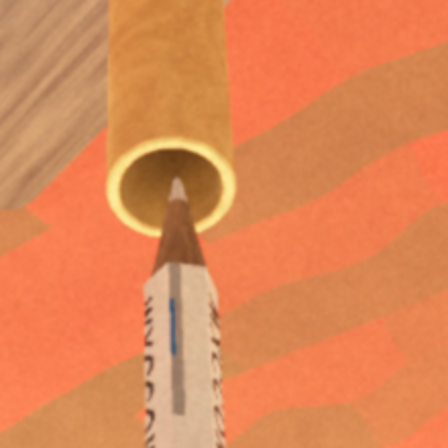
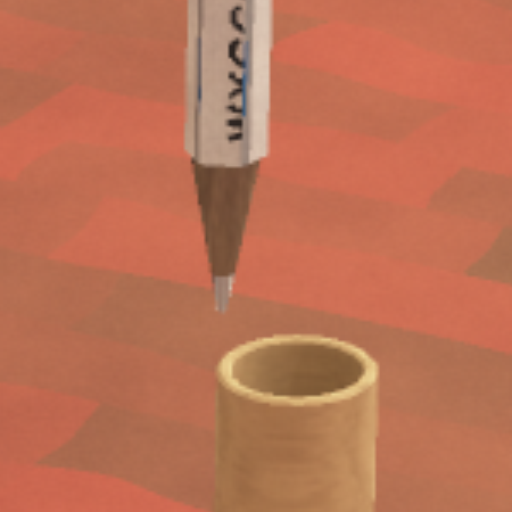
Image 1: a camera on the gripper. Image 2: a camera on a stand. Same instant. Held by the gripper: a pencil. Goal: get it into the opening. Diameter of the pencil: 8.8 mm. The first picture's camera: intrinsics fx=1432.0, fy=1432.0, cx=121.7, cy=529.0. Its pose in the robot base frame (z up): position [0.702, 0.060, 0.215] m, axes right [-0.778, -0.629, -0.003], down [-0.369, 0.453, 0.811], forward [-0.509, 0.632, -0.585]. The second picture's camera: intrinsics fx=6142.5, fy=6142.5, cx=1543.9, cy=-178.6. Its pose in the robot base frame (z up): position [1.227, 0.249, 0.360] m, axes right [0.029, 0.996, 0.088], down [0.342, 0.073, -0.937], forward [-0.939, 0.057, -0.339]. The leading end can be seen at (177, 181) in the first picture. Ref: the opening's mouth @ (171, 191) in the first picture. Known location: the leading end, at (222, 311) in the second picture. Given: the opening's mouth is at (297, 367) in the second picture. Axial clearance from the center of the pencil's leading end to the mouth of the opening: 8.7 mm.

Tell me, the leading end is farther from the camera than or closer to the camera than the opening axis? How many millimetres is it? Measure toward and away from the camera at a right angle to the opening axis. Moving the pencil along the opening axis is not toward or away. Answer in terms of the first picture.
Closer, 9 mm
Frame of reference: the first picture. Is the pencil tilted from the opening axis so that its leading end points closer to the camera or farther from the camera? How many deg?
Closer, 1°
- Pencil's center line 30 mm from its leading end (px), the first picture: (183, 361)
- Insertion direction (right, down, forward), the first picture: [0.00, -0.81, 0.58]
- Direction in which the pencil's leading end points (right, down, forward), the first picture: [0.00, -0.82, 0.58]
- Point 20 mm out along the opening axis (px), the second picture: (301, 198)
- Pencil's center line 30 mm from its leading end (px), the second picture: (228, 52)
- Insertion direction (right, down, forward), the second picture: [-0.09, 0.94, 0.34]
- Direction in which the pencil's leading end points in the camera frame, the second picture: [-0.09, 0.94, 0.33]
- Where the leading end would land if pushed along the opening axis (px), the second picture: (220, 384)
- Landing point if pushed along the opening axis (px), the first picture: (175, 135)
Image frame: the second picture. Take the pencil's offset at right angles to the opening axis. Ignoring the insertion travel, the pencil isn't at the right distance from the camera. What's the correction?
Move it farther from the camera.
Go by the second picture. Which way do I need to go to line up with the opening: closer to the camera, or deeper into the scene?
Deeper into the scene.
